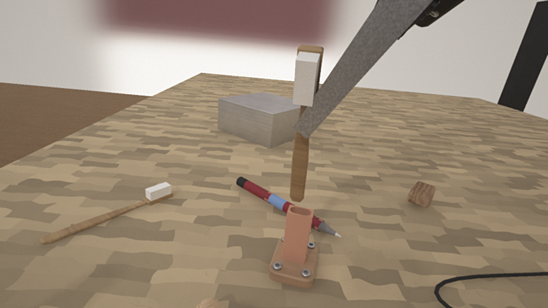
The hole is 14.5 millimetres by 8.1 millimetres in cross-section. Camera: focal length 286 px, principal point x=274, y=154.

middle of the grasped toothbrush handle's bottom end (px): x=296, y=200
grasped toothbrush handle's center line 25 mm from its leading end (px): x=298, y=175
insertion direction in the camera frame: [-0.09, 0.92, 0.38]
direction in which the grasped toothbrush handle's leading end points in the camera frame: [-0.01, 0.74, 0.67]
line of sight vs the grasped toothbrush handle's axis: 39°
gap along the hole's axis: 5.8 mm
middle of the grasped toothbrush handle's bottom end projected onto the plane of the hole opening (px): x=295, y=207

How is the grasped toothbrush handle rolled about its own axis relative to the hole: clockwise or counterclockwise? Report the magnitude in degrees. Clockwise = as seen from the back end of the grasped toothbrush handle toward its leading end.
Unclear from this view: somewhere between 4° clockwise and 26° counterclockwise. I'd look again from closer, or from another side.

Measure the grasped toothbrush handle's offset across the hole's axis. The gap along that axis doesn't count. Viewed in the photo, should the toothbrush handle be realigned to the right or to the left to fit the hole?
Right

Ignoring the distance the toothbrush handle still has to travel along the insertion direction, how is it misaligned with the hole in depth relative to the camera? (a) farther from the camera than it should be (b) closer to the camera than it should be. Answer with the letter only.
a

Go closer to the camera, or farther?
Closer.

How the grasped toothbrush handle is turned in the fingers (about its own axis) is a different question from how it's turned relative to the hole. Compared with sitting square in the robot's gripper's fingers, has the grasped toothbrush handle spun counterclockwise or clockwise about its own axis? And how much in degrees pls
Hard to tell from this view: probably between 25° clockwise and 5° counterclockwise. I'd look again from closer, or from another side.

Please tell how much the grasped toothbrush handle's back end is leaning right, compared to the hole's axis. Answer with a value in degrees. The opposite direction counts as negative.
-1

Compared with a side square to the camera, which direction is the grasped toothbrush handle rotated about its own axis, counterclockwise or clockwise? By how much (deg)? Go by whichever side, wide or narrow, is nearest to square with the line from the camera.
Can't tell exactly from this view: somewhere between 10° clockwise and 20° counterclockwise. A closer look or another angle would help.

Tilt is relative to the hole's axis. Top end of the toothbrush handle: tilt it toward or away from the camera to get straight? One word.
away

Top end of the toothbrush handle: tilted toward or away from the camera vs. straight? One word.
toward
